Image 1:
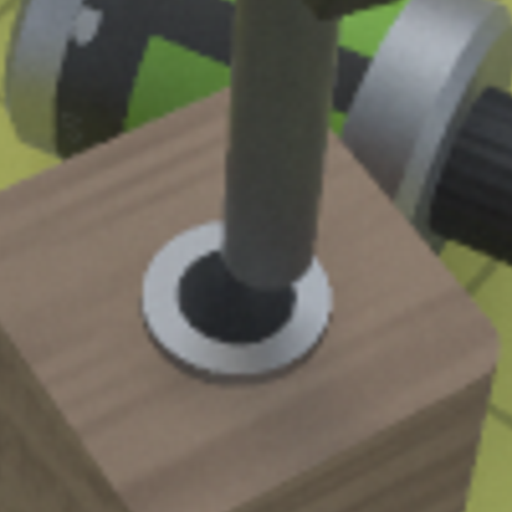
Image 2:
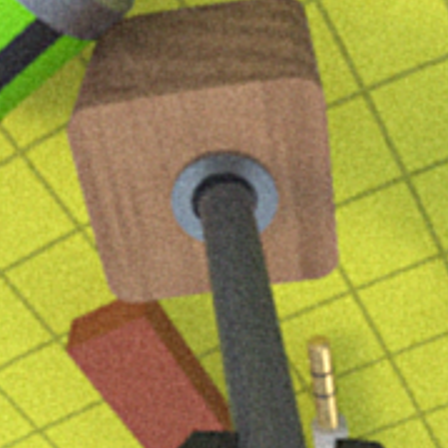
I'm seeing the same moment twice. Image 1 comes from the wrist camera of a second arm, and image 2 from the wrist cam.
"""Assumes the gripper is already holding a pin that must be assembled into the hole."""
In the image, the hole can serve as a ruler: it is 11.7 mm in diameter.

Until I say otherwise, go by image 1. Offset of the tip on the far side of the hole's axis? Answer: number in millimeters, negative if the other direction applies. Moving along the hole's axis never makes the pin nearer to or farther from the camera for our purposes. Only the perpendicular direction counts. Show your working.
Image 1: tip at (267, 252), hole at (236, 295)
Image 2: tip at (225, 203), hole at (224, 201)
Let g be the gap along the axis, d the offset away from image 1's camera, and s the offset to the right in image 1
s ≈ 2.6 mm
In image 1 it looks 4.3 mm out along the axis: 0.59 g + 0.81 d - 0.01 s = 4.3
In image 2 it looks 0.3 mm out along the axis: 0.5 g - 0.41 d - 0.76 s = 0.3
Solving: g = 5.6 mm, d = 1.3 mm
Final answer: 1.3
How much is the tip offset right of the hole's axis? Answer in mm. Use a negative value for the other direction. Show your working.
Tip at (267, 252), hole at (236, 295)
Gap along the axis ≈ 5.7 mm
Pushed straight in, it lands at (264, 287)
Its miss has a component of 27.1 px right
Scale that way ≈ 10.23 px/mm
Offset = 27.1 / 10.23 = 2.6 mm
Final answer: 2.6
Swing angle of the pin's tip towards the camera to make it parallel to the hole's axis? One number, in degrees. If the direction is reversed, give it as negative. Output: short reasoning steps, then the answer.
Tip at (267, 252)
30 mm back along its center line: (282, 77)
If it were straight, that would be at (286, 45)
The difference has a component of 30.3 px closer to the camera
At about 8.64 px/mm, that's 30.3 / 8.64 = 3.5 mm
Its rear end leans asin(3.5 / 30) = 7° that way, so its tip points farther from the camera
Final answer: 7
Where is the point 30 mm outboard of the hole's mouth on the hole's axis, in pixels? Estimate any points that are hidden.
(252, 96)
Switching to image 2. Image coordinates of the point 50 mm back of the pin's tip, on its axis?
(265, 420)
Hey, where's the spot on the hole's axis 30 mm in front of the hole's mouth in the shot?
(224, 303)
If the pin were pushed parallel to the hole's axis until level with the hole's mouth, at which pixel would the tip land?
(225, 187)
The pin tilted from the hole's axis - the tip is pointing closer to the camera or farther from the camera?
Closer
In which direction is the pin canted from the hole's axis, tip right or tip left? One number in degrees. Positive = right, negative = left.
-6
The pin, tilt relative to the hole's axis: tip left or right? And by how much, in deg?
Left, 6 degrees
